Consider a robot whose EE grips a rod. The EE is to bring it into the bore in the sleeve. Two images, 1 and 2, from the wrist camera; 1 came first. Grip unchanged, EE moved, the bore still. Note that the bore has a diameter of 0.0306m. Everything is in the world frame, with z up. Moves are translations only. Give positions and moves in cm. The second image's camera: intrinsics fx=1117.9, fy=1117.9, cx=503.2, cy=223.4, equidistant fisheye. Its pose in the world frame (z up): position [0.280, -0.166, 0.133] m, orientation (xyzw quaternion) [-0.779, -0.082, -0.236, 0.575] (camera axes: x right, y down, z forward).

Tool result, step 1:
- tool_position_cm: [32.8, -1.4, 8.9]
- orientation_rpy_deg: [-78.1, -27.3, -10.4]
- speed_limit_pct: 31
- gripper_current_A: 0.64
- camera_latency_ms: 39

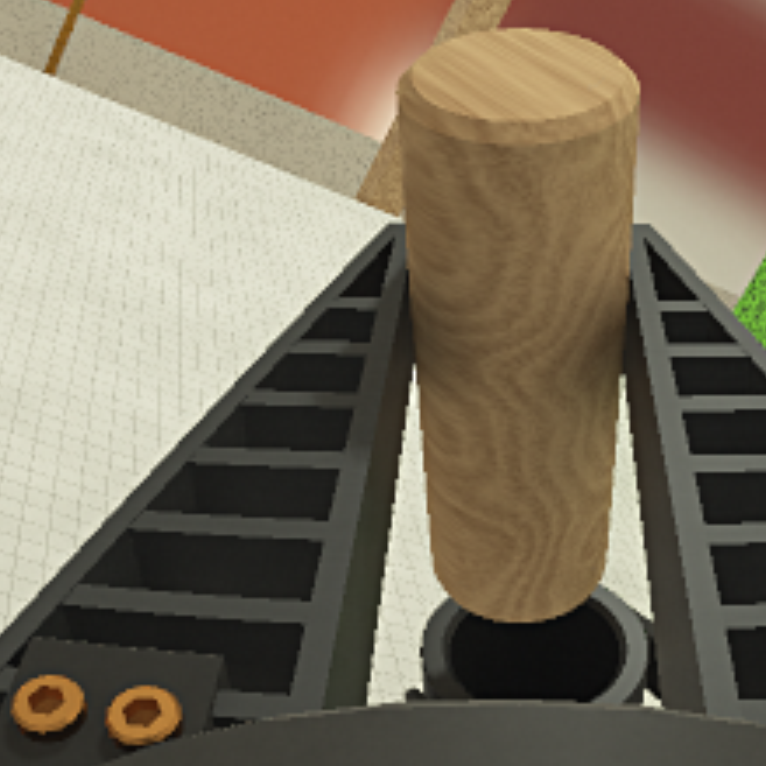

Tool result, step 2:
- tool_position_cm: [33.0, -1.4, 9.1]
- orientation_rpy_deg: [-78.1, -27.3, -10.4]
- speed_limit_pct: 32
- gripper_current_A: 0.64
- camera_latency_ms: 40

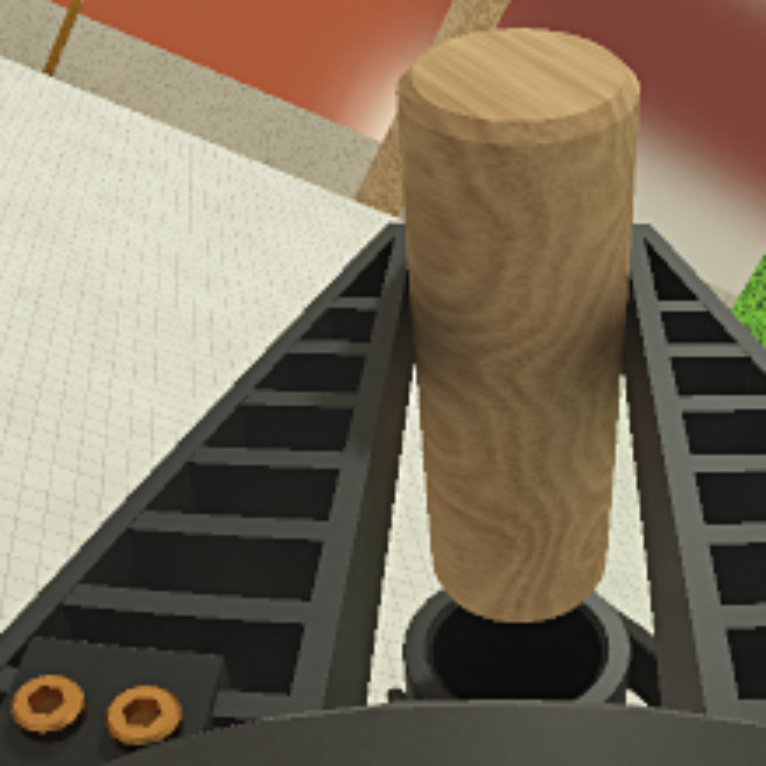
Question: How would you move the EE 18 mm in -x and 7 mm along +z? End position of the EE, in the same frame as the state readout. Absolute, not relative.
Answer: [31.2, -1.4, 9.8]

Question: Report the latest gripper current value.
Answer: 0.64 A

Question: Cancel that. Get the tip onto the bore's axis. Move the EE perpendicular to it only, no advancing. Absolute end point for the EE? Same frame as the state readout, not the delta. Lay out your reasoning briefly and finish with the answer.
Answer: Now at [33.0, -1.4, 9.1]
Move by [0.0, -0.3, -0.1]
x: 33.0 + 0.0 = 33.0
y: -1.4 - 0.3 = -1.7
z: 9.1 - 0.1 = 9.0
=> [33.0, -1.7, 9.0]
